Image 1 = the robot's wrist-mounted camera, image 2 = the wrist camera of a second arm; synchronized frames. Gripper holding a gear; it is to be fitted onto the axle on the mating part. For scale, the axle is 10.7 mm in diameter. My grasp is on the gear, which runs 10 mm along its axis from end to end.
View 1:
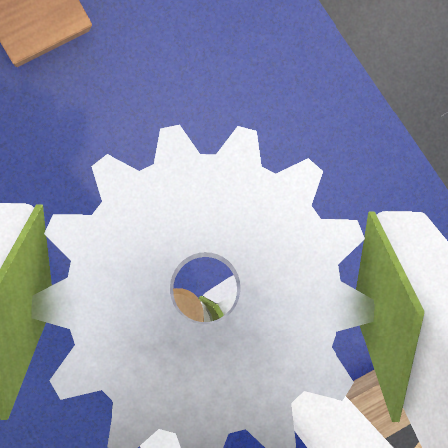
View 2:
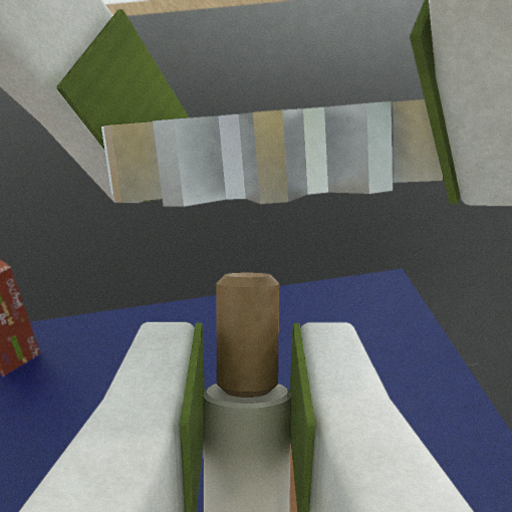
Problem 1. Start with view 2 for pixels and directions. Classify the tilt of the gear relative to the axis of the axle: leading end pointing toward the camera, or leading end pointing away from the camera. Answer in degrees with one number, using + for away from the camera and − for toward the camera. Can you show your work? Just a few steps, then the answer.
If it were straight, the gear would be seen about 94° from end-on
It's seen about 84° from end-on
Its rear end leans 94 - 84 = 10° toward the camera, so its leading end points away from the camera
Final answer: 10
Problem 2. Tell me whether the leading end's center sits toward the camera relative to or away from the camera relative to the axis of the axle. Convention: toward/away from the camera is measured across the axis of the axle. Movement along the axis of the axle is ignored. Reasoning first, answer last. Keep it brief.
Leading end at (283, 178), axle at (247, 274)
Gap along the axis ≈ 15.9 mm
Pushed straight on, it lands at (282, 276)
Its miss has a component of 0.9 px toward the camera
Scale that way ≈ 0.6 px/mm
Offset = 0.9 / 0.6 = 1.5 mm
Final answer: toward
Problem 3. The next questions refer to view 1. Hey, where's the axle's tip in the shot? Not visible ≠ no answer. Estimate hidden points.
(177, 313)
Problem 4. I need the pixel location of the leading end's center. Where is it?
(205, 288)
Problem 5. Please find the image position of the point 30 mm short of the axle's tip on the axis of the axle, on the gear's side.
(167, 280)
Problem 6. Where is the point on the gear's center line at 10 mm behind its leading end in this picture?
(205, 287)
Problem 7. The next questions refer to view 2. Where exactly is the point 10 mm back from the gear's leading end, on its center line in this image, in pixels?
(278, 115)
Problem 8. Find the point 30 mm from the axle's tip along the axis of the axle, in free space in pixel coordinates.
(248, 91)
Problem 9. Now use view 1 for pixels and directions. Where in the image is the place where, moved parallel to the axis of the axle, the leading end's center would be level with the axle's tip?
(205, 304)
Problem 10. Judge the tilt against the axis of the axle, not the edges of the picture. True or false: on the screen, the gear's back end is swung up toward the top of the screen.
False
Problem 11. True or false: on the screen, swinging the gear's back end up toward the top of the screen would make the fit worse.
False
